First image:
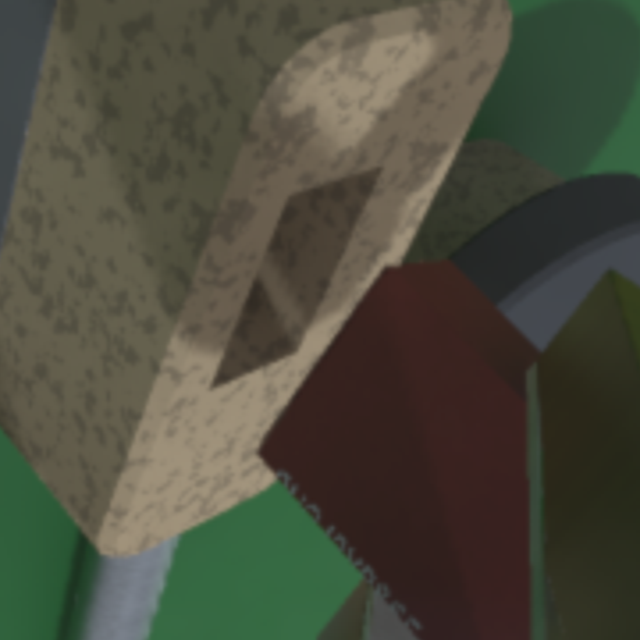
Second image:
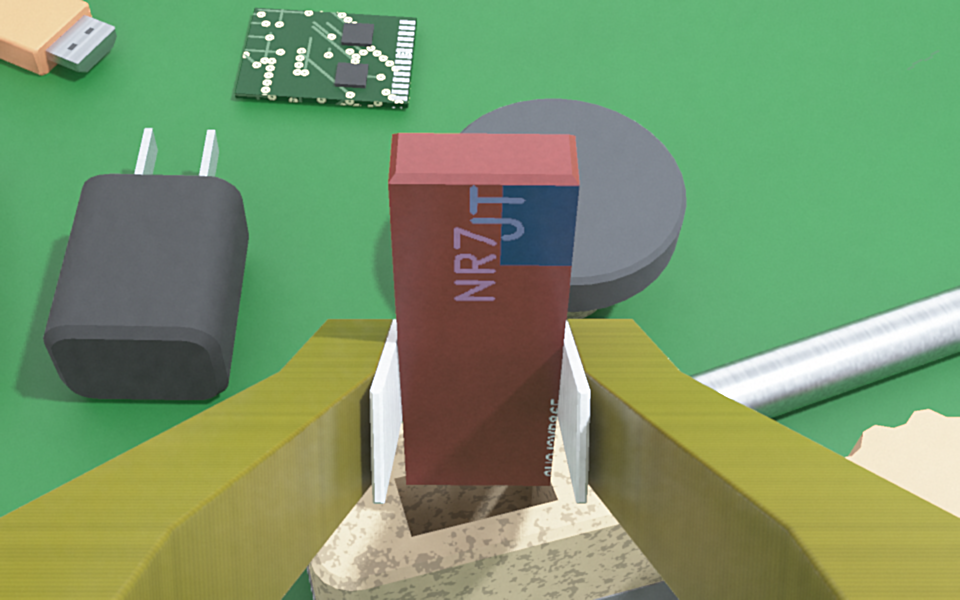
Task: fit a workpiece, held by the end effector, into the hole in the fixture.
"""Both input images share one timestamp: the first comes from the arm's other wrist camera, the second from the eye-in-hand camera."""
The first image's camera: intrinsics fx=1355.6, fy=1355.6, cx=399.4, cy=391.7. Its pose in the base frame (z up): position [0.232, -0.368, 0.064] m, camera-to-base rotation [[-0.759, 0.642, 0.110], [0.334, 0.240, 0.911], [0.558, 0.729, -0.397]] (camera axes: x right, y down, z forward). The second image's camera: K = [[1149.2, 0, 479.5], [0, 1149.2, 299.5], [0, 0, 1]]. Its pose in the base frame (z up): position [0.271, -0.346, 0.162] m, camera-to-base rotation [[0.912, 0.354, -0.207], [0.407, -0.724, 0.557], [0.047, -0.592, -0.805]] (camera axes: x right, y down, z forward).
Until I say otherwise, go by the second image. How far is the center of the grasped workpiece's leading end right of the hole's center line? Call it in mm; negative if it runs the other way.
0.3
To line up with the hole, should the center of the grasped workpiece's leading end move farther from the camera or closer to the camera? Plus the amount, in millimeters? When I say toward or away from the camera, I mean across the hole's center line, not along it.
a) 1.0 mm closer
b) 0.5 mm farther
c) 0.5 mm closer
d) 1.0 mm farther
d
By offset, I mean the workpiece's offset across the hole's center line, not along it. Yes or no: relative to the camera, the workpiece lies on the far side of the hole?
No
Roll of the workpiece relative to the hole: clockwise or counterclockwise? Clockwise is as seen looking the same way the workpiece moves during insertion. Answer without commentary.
clockwise
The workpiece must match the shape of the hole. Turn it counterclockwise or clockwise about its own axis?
counterclockwise
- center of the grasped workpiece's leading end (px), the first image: (345, 351)
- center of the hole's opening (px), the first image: (293, 282)
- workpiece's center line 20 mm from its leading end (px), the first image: (515, 533)
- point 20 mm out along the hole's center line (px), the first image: (455, 454)
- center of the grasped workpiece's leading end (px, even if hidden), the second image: (478, 464)
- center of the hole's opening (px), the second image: (475, 489)
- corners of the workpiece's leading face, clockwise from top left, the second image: (414, 444), (542, 445), (544, 484), (412, 483)
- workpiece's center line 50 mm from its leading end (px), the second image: (483, 201)
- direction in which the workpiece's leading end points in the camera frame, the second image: [-0.01, 0.69, 0.72]
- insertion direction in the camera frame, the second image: [-0.01, 0.69, 0.72]
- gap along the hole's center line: 7.8 mm
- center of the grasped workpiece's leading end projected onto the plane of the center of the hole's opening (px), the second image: (477, 495)
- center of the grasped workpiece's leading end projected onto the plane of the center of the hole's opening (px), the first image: (283, 285)
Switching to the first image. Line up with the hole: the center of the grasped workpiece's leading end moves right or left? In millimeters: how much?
right, 0.8 mm
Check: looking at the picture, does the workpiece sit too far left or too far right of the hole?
Too far left
